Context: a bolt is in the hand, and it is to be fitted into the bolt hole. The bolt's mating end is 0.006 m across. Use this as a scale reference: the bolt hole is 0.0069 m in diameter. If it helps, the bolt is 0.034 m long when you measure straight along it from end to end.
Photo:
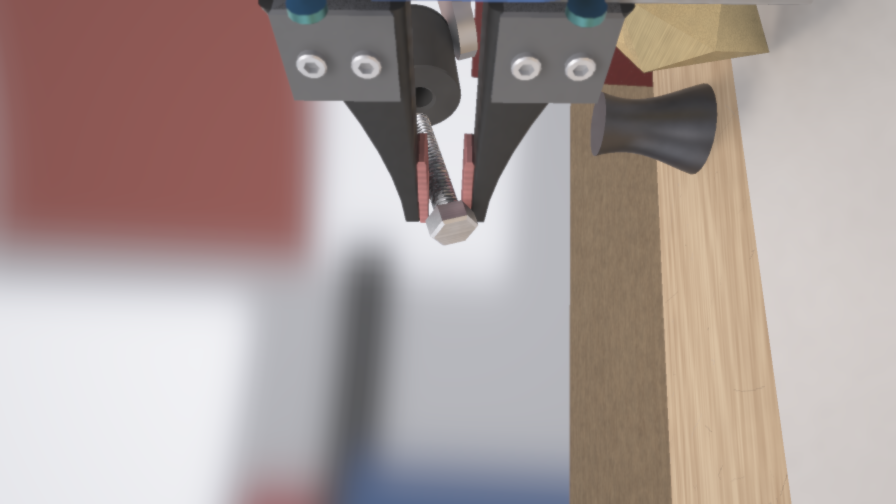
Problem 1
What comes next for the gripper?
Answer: Tilt the bolt's tail end 9 degrees left, pivoting on its tip. Move the bolt 1 mm right and 1 mm to the far side. Then push it straight in.
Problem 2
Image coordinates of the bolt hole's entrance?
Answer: [419, 99]
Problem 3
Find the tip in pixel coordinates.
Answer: [417, 121]
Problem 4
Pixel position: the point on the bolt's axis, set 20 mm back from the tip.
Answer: [438, 183]
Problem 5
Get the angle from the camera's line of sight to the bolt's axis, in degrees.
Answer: 46
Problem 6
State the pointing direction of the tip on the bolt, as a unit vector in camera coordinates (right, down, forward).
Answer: [-0.27, -0.82, 0.51]
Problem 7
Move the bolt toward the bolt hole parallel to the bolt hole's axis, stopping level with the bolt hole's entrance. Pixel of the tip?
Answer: [414, 96]
